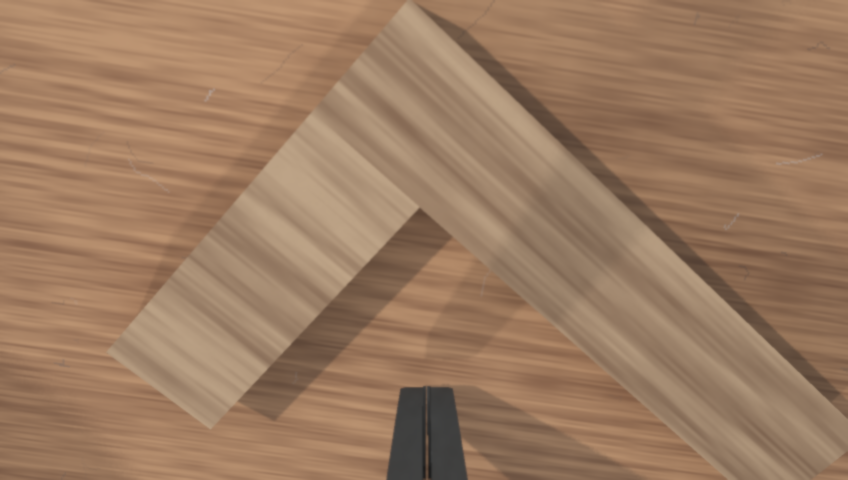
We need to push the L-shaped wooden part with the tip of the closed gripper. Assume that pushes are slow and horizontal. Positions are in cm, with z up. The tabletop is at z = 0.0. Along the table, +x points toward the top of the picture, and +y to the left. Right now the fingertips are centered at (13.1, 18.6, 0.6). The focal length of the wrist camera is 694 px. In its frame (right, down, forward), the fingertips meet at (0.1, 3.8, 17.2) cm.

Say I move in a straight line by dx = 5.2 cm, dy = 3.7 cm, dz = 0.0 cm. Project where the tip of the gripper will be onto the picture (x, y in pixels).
(263, 186)

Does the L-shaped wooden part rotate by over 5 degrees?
Yes
